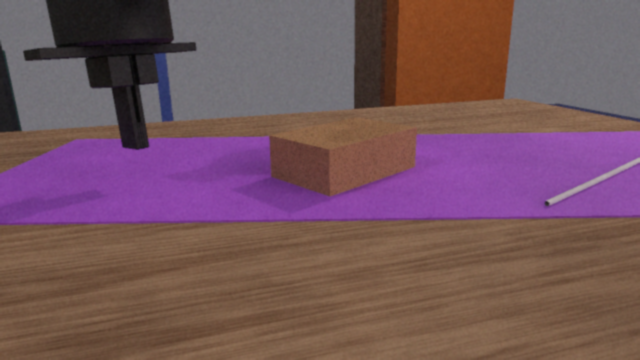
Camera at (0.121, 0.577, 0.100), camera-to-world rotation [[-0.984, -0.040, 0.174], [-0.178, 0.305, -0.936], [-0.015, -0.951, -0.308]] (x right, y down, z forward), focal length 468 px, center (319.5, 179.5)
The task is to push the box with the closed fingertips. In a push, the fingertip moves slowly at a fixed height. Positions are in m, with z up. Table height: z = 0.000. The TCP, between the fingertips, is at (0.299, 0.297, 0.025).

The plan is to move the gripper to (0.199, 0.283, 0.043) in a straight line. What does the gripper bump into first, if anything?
Nothing
